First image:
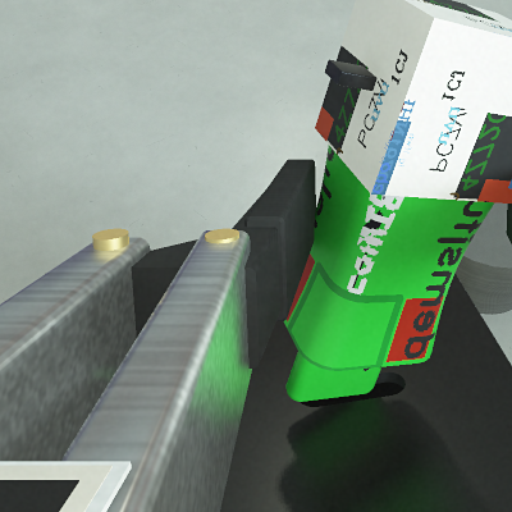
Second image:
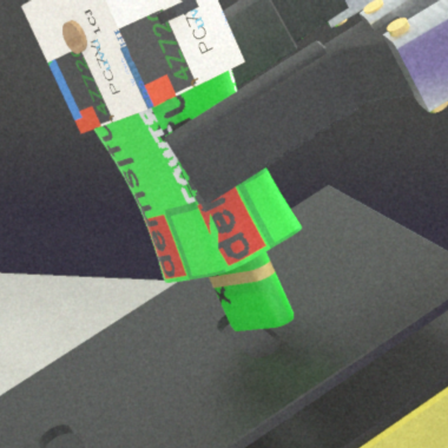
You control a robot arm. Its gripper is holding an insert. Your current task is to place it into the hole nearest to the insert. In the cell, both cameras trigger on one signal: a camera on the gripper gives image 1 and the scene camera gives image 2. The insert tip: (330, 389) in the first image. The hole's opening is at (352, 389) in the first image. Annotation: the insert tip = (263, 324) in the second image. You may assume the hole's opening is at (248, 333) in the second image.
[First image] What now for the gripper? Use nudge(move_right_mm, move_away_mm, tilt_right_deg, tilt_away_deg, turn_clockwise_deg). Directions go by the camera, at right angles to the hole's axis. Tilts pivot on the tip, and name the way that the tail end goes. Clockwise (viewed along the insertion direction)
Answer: nudge(5.3, 3.6, -19, 4, 17)
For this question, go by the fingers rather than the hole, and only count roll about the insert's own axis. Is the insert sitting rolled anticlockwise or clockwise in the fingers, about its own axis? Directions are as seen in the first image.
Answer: anticlockwise
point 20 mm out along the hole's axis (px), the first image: (349, 316)
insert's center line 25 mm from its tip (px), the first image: (363, 302)
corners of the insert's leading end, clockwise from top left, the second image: (231, 331), (247, 321), (297, 316), (281, 326)
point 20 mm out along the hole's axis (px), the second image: (217, 269)
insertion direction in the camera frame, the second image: [0.38, 0.78, 0.49]
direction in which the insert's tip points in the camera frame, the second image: [0.41, 0.89, 0.17]
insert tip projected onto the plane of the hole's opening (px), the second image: (268, 334)
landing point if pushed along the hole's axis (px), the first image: (330, 400)
